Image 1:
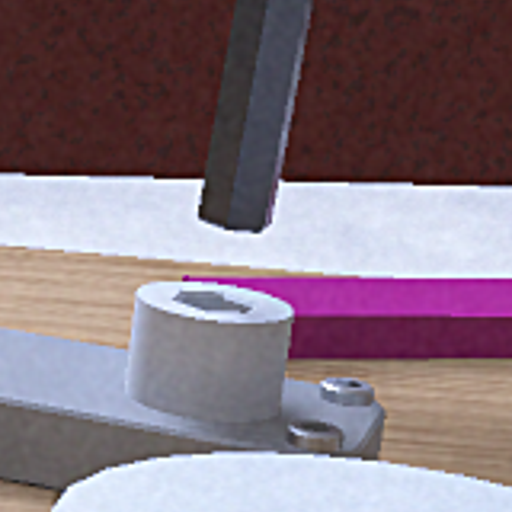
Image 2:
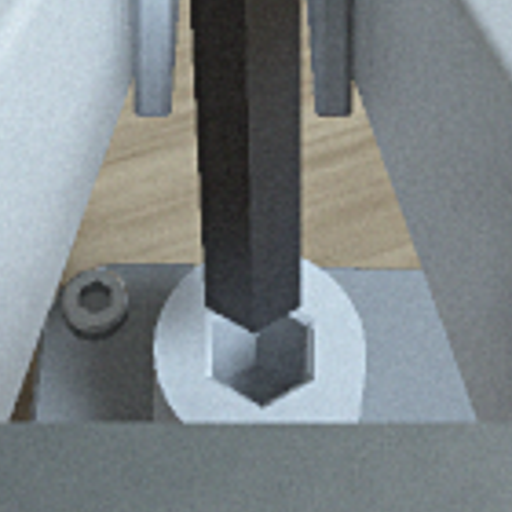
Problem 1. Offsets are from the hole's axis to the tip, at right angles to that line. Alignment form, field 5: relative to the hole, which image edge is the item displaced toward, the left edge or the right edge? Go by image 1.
Right edge
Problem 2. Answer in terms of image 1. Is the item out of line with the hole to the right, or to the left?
right
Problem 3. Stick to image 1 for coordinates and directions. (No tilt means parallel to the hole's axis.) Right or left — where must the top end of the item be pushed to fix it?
It must be pushed to the left.
